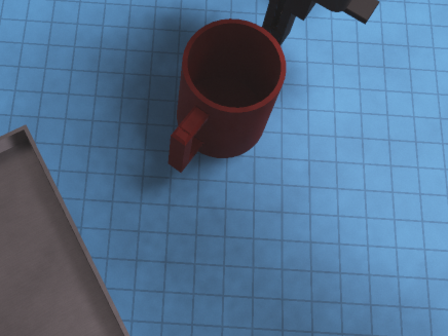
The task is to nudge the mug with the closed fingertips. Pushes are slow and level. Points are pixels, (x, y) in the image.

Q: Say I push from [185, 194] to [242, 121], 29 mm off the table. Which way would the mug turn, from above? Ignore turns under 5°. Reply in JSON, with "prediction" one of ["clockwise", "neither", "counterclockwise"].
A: {"prediction": "counterclockwise"}
